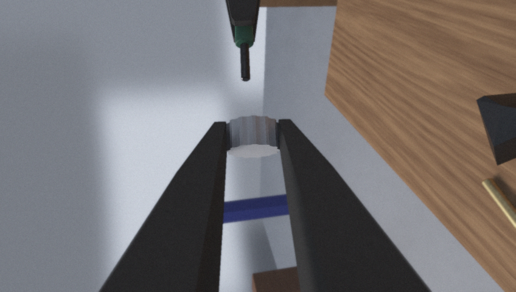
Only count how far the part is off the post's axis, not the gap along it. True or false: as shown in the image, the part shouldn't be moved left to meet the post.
False
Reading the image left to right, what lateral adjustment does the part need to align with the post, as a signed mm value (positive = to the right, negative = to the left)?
-2.6 mm
